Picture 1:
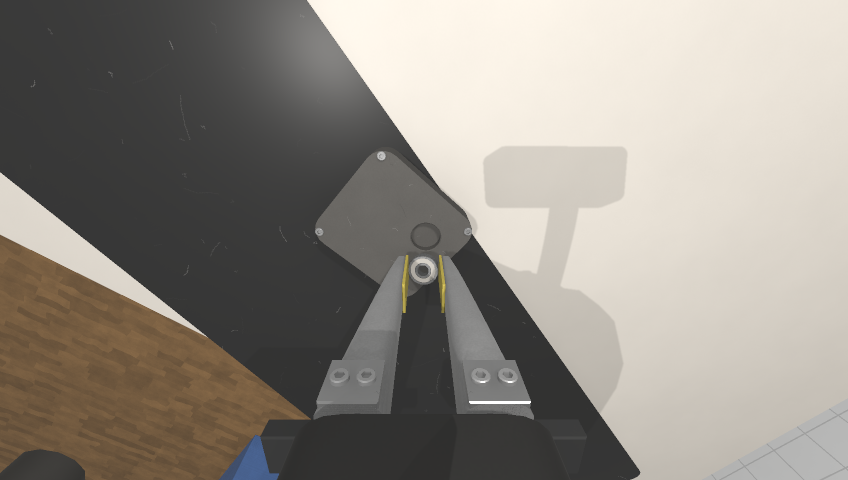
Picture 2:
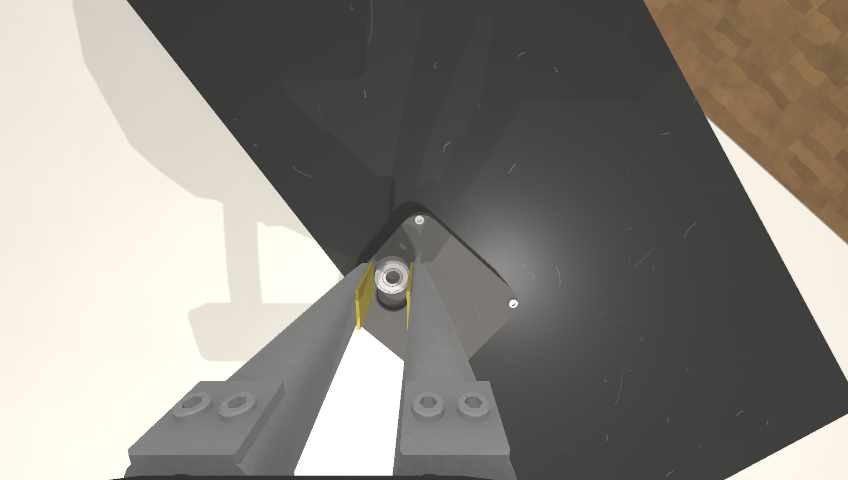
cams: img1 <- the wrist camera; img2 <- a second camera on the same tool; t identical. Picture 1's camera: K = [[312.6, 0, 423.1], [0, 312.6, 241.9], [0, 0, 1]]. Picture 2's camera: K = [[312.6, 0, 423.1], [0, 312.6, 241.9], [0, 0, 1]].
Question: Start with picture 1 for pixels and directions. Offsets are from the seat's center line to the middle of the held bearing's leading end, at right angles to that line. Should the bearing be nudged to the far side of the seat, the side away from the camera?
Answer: No

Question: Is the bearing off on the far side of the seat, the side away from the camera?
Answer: Yes

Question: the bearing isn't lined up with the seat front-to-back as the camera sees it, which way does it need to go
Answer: forward, toward the camera

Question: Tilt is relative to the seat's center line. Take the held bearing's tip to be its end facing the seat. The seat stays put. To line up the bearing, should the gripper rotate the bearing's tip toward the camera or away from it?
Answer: Rotate the tip 9° toward the camera.

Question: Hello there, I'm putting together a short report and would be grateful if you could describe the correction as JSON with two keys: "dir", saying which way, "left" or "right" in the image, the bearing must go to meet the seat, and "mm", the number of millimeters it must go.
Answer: {"dir": "right", "mm": 1.4}

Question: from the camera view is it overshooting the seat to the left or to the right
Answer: to the left

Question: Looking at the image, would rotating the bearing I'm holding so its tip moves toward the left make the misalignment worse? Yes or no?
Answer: No

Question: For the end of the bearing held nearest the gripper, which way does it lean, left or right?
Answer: left
